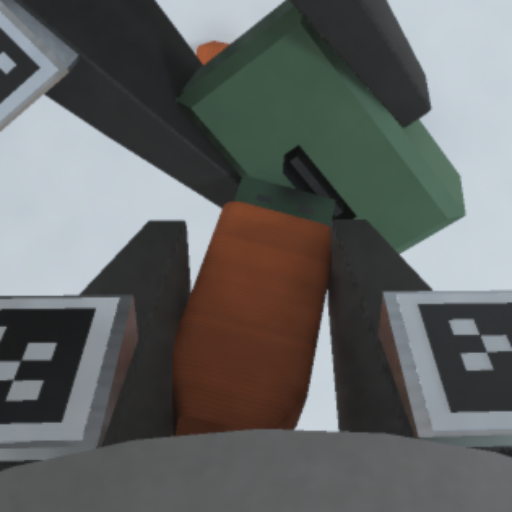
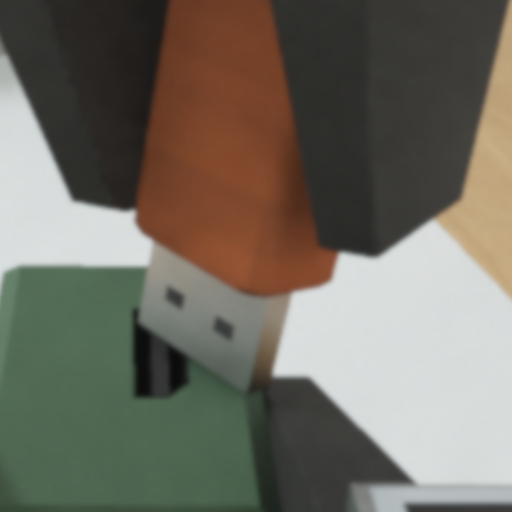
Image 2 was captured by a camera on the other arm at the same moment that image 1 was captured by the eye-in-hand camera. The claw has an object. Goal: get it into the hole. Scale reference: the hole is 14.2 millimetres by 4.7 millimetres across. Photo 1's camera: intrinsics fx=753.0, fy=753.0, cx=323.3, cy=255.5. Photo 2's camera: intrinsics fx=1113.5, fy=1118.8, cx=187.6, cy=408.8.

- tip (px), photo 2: (208, 354)
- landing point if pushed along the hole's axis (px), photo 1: (287, 195)
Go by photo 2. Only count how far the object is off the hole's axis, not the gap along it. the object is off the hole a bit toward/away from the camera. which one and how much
toward, 1.4 mm
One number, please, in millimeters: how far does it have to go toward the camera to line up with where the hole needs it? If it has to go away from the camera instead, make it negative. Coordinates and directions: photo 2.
-1.4 mm
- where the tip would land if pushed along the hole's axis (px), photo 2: (208, 362)
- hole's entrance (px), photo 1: (316, 189)
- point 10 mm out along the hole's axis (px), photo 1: (308, 222)
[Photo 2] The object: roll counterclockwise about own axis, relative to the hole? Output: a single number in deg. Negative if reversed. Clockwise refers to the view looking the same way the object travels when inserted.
38
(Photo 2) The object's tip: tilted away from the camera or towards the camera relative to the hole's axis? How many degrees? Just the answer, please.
towards, 8 degrees
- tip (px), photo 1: (286, 198)
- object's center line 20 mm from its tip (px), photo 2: (257, 122)
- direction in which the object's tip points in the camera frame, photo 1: [0.13, -0.67, 0.73]
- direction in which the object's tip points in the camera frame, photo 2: [-0.18, 0.87, 0.47]
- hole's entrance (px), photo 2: (160, 350)
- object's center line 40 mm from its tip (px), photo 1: (225, 420)
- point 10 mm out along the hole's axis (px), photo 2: (163, 247)
